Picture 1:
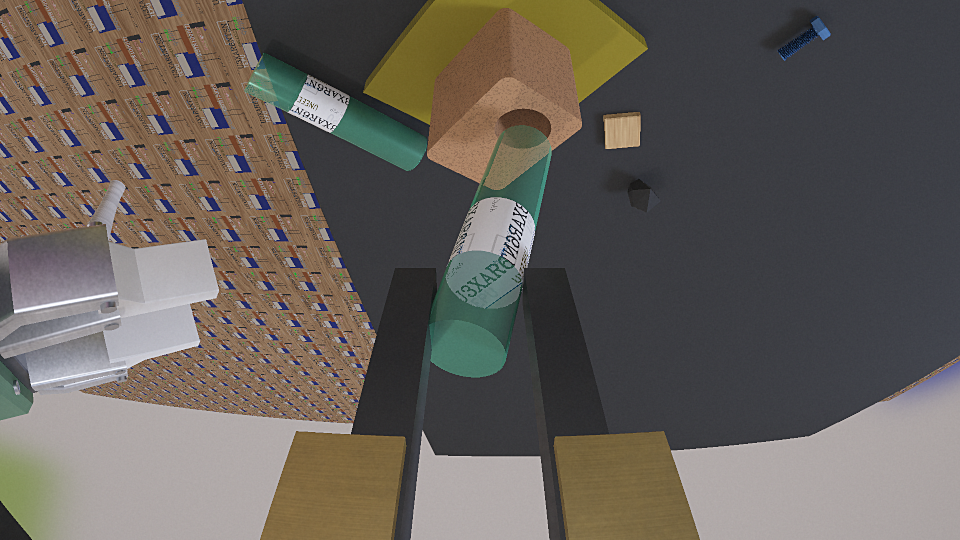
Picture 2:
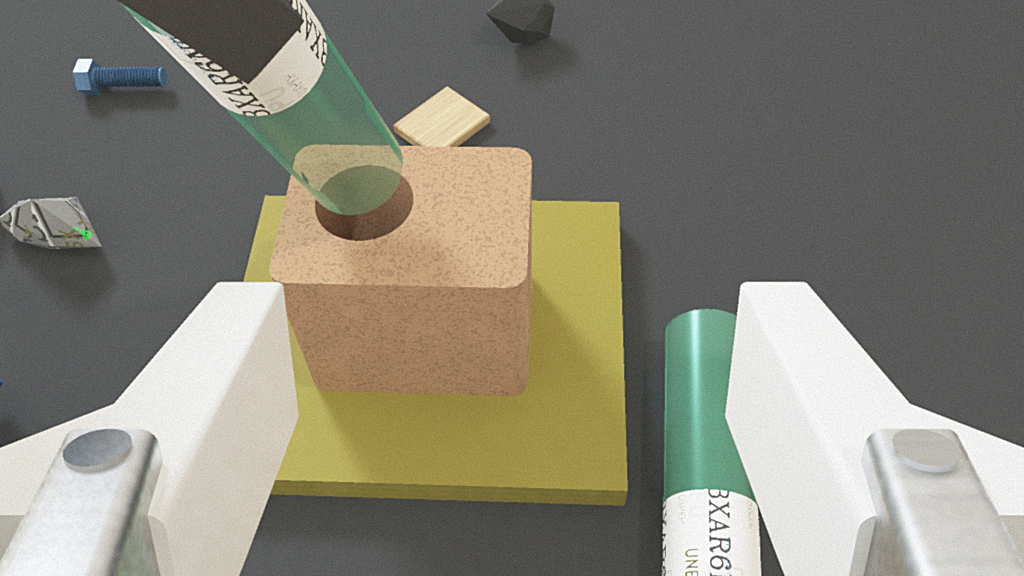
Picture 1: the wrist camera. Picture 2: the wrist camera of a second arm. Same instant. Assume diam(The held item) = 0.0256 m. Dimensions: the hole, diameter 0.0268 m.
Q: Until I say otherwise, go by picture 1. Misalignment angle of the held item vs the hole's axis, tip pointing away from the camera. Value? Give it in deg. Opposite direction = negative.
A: 18
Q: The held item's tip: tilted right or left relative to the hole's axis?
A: Right
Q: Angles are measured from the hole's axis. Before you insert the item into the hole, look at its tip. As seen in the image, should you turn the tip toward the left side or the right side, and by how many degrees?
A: The left side, 10 degrees
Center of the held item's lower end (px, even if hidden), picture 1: (523, 149)
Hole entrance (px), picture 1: (522, 129)
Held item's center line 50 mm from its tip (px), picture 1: (504, 212)
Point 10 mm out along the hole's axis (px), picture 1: (523, 144)
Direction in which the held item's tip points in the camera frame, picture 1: [0.21, -0.66, 0.72]
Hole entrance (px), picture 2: (364, 201)
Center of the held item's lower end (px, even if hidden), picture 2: (356, 169)
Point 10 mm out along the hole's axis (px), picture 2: (358, 177)
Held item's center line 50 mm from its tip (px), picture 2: (281, 77)
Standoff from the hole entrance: 13 mm
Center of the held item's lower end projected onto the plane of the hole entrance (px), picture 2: (363, 202)
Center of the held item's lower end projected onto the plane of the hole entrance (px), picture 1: (522, 129)
